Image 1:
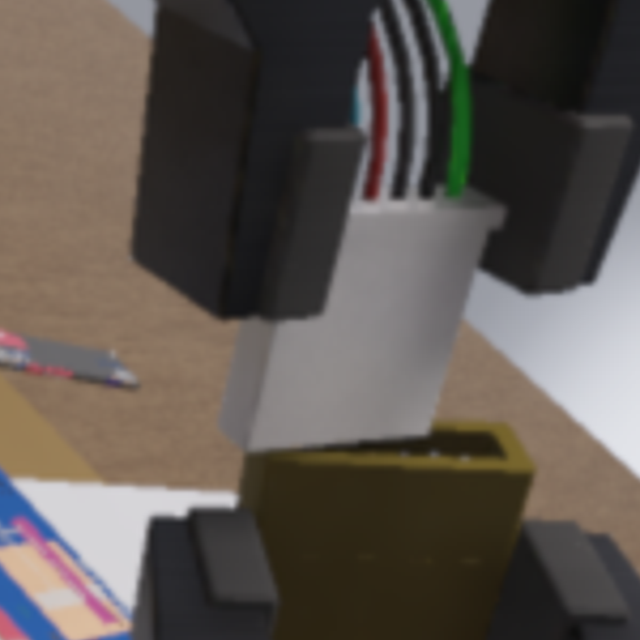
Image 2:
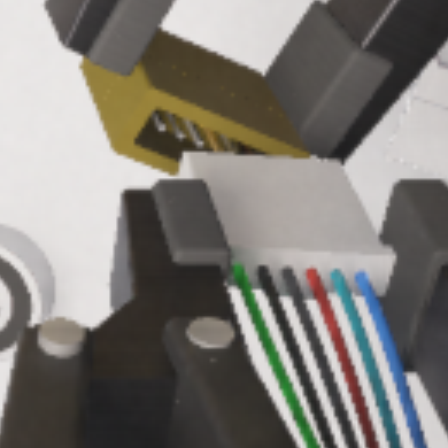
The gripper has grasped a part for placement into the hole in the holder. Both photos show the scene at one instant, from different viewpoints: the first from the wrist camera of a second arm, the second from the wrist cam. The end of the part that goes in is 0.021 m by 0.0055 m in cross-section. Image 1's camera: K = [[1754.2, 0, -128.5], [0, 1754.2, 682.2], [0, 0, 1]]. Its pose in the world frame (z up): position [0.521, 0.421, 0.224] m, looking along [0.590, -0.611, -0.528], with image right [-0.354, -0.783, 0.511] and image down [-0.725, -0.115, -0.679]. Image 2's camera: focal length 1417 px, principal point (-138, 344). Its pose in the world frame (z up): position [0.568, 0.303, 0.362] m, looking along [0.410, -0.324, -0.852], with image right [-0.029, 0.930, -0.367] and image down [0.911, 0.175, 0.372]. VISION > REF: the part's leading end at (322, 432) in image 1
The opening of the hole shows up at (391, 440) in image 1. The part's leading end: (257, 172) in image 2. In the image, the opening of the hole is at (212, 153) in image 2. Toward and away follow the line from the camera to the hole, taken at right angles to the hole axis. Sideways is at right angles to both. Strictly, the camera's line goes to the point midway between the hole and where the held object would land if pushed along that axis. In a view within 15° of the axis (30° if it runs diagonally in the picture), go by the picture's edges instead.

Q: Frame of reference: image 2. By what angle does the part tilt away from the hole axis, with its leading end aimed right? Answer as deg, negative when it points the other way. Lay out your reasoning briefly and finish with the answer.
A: Leading end at (257, 172)
20 mm back along its center line: (293, 258)
If it were straight, that would be at (303, 257)
The difference has a component of 8.9 px left
At about 8.6 px/mm, that's 8.9 / 8.6 = 1.0 mm
Its tail end leans asin(1.0 / 20) = 3° that way, so its leading end points right
Answer: 3

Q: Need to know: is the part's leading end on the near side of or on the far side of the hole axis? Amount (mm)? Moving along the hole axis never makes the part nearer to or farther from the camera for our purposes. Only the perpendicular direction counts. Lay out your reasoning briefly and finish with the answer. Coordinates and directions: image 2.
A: Image 2: leading end at (257, 172), hole at (212, 153)
Image 1: leading end at (322, 432), hole at (391, 440)
Let g be the gap along the axis, d the offset away from image 2's camera, and s the offset to the right in image 2
s ≈ 4.0 mm
In image 2 it looks 5.0 mm out along the axis: 0.56 g + 0.83 d - 0.01 s = 5.0
In image 1 it looks -0.4 mm out along the axis: 0.9 g + 0.11 d - 0.42 s = -0.4
Solving: g = 0.7 mm, d = 5.6 mm
Answer: 5.6 mm to the far side

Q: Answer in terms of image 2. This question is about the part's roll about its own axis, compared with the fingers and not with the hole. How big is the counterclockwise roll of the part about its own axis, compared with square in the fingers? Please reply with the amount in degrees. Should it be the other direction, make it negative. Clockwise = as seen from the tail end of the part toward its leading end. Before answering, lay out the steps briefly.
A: Across its leading end, its midline runs from (179, 168) to (335, 177)
Square in the fingers, that would run from (178, 172) to (336, 172)
So it's rolled about 4° clockwise
Answer: -4

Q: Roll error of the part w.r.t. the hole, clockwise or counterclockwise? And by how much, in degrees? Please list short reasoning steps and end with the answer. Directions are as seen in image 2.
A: Across its leading end, its midline runs from (179, 168) to (335, 177)
Matched to the hole, that would run from (190, 143) to (322, 201)
So it's rolled about 21° counterclockwise
Answer: 21 degrees counterclockwise
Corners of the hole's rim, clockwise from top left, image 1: (275, 422), (493, 431), (510, 460), (287, 450)
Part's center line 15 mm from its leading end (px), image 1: (361, 283)
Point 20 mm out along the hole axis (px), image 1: (439, 242)
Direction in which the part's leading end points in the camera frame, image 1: [-0.09, 0.83, 0.56]
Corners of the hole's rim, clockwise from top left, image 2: (155, 106), (291, 163), (266, 198), (131, 143)
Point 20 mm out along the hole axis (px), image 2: (254, 237)
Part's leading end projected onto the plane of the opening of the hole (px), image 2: (256, 170)
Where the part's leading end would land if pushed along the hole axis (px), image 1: (321, 438)
